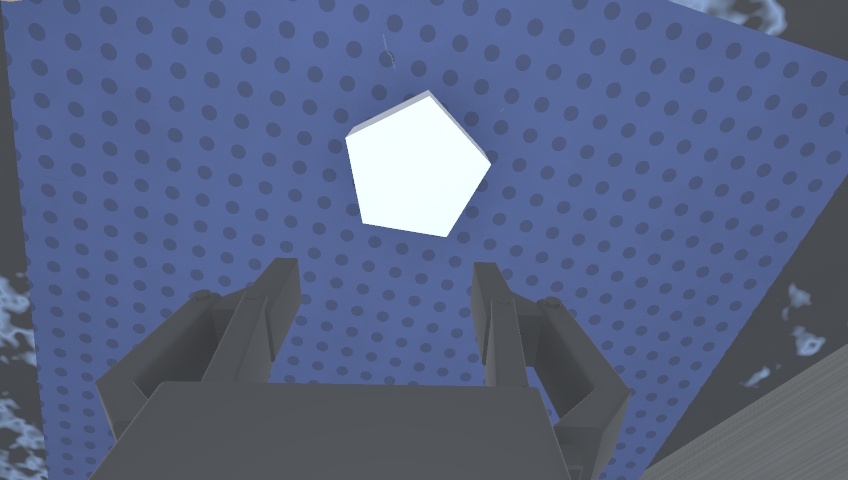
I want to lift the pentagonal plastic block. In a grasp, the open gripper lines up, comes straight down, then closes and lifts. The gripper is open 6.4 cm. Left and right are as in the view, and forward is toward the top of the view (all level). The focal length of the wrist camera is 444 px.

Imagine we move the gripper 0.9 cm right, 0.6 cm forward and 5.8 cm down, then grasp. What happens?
It's held firmly, and lifts cleanly.
